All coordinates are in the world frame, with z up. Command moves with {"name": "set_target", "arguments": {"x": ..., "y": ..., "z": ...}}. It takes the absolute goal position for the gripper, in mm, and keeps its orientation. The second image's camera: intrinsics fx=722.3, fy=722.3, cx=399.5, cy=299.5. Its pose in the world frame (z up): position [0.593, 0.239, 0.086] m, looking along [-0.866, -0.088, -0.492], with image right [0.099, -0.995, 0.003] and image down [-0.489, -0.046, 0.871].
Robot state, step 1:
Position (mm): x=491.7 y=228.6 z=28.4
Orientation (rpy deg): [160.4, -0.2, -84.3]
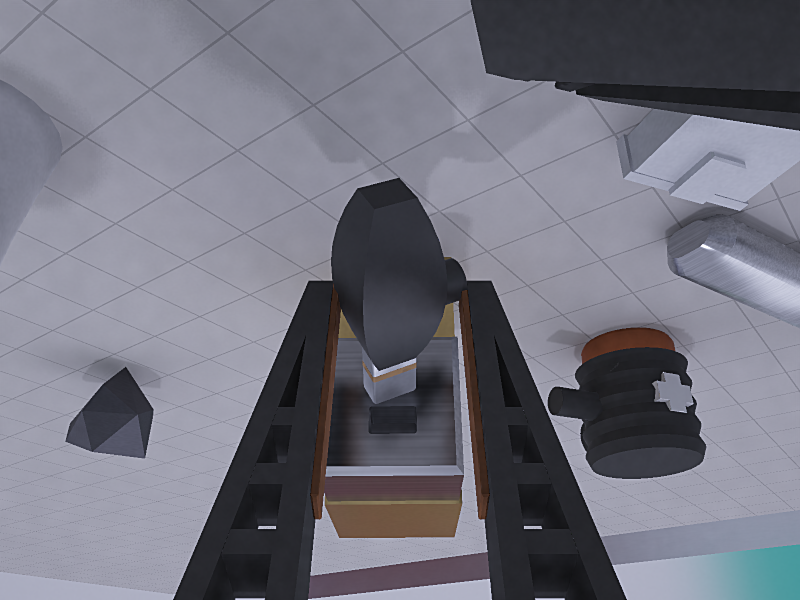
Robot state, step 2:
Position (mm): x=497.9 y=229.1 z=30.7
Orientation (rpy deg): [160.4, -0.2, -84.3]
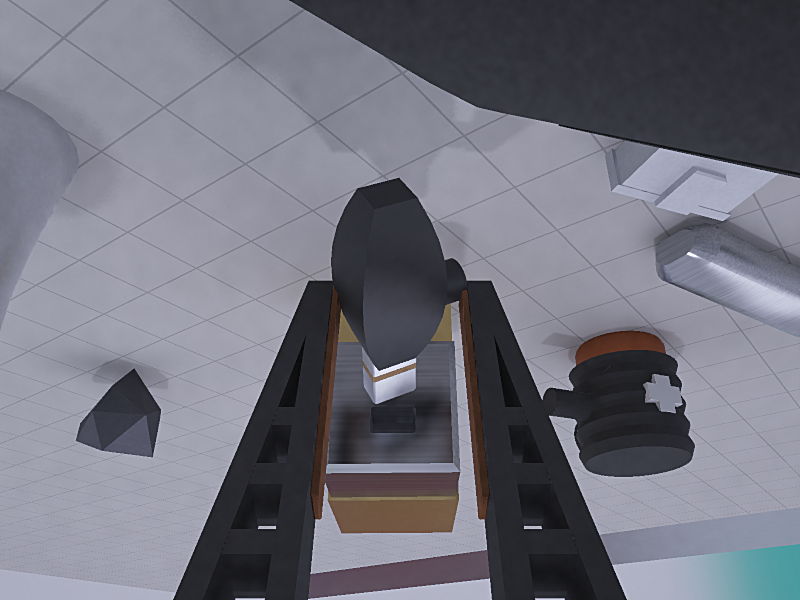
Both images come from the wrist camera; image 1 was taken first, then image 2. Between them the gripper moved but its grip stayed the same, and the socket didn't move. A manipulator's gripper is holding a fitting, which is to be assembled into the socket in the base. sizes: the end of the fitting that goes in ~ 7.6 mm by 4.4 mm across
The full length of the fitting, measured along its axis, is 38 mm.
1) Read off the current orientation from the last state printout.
[160.4, -0.2, -84.3]

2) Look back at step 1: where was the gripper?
x=491.7 y=228.6 z=28.4

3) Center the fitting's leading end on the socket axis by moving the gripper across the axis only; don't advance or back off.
{"name": "set_target", "arguments": {"x": 497.9, "y": 228.8, "z": 33.0}}

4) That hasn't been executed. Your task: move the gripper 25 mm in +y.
{"name": "set_target", "arguments": {"x": 497.9, "y": 254.1, "z": 30.7}}
